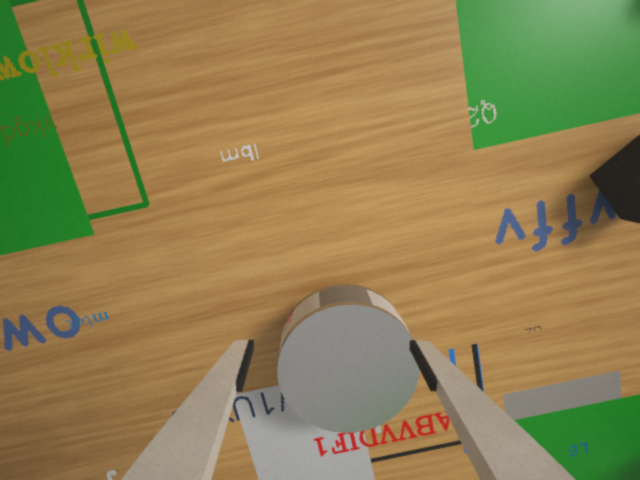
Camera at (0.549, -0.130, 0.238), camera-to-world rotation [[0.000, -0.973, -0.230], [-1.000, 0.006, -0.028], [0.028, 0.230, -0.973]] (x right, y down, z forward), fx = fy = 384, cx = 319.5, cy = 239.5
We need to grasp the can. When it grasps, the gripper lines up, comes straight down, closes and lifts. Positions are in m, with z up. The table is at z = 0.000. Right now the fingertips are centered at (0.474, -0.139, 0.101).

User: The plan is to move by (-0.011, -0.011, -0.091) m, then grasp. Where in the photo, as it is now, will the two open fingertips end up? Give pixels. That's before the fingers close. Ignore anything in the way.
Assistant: (292, 289) and (389, 289)

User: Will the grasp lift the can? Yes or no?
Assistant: No

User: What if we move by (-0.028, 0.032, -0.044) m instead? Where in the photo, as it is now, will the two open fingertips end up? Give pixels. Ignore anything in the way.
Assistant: (206, 352) and (324, 352)

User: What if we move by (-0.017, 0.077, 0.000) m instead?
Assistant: (59, 385) and (214, 385)

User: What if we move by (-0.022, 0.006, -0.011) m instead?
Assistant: (245, 378) and (385, 378)

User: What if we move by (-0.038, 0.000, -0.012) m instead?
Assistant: (261, 407) and (397, 407)

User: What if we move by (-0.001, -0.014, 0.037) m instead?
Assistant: (283, 407) and (484, 407)

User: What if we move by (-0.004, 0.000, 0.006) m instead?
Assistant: (252, 362) and (412, 362)

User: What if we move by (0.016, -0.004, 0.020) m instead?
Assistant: (255, 329) and (439, 329)

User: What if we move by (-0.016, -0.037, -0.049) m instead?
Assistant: (338, 325) and (453, 326)
